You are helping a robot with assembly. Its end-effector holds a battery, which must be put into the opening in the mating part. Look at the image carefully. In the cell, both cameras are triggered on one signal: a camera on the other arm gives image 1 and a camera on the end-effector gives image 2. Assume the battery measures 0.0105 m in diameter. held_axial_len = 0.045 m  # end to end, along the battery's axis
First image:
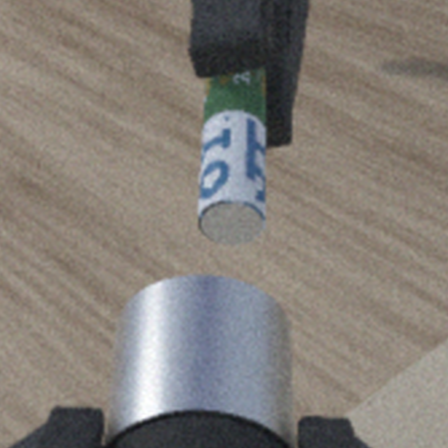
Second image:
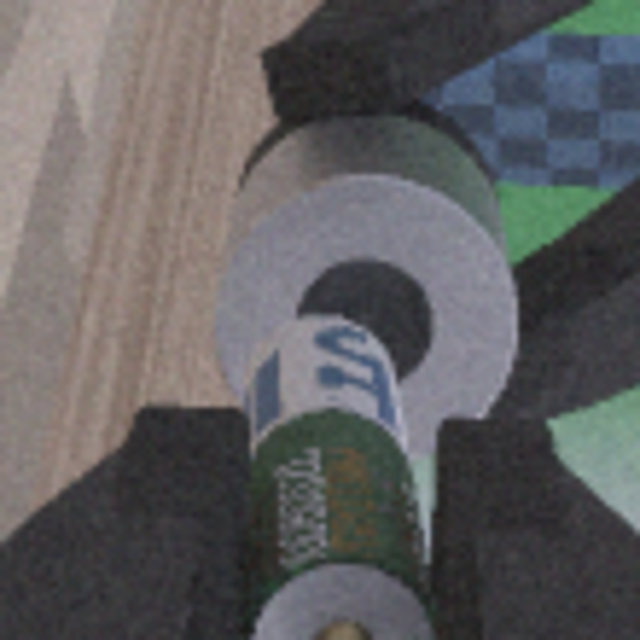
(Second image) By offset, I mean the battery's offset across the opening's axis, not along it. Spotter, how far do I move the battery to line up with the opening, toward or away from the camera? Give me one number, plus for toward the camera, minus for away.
-3.0 mm
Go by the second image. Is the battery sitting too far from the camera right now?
No
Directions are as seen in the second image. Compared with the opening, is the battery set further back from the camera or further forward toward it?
Further forward
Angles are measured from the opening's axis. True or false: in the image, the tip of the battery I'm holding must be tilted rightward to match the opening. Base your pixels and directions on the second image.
True
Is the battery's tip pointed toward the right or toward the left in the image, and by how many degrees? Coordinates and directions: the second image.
Toward the left, 3°
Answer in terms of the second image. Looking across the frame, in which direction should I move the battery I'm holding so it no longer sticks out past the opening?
To the right.
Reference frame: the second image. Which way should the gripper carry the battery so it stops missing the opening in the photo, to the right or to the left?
It should carry it to the right.
